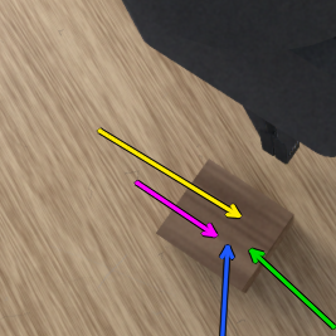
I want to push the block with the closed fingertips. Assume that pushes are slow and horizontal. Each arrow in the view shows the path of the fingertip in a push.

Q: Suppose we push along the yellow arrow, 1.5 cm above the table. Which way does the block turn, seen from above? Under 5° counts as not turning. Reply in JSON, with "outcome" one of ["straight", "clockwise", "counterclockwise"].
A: {"outcome": "clockwise"}

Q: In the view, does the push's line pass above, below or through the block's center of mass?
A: Above it

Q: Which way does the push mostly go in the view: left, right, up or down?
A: right

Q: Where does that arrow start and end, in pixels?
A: From (99, 130) to (238, 215)
